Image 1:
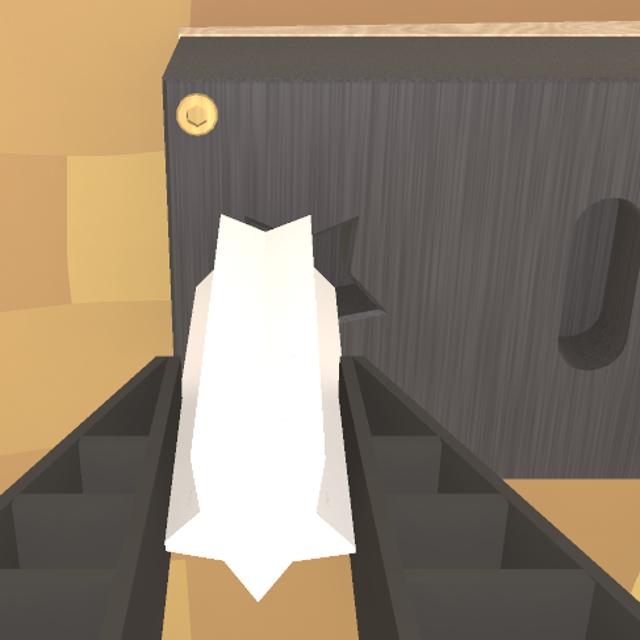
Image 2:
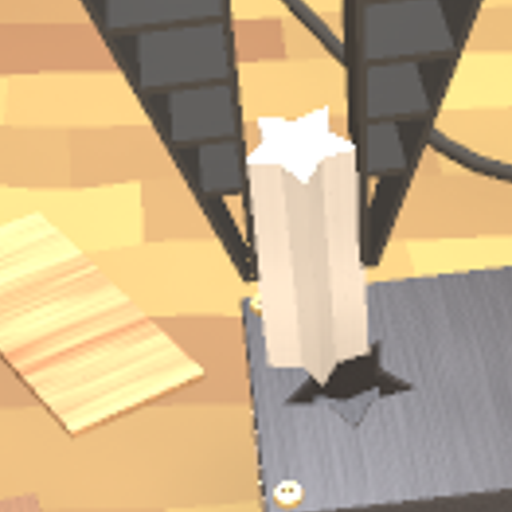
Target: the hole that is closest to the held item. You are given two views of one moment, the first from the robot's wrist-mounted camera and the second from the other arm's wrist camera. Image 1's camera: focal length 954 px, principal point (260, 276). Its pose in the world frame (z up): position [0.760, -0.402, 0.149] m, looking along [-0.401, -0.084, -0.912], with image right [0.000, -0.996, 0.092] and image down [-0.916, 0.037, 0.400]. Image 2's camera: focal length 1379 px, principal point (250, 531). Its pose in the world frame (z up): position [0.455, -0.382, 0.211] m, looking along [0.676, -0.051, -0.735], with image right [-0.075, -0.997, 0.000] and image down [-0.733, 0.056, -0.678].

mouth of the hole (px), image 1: (300, 287)
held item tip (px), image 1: (265, 268)
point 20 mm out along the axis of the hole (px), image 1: (305, 341)
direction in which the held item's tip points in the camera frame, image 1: [0.02, -0.50, 0.87]
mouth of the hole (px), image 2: (347, 381)
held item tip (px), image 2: (316, 347)
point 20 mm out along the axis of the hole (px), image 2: (343, 313)
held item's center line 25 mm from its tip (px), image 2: (309, 267)
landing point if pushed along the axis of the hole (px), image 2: (318, 367)
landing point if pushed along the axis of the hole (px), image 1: (265, 254)
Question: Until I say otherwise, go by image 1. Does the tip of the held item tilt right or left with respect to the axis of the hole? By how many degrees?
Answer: right, 1°
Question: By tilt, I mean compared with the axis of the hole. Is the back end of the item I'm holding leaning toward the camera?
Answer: No.
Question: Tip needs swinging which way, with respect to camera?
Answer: Away from the camera.
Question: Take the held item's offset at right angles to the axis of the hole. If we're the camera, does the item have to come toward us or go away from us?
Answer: away from us
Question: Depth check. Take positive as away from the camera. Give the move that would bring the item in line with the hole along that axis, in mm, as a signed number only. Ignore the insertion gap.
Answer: +6.5
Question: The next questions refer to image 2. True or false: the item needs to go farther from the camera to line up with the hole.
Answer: False
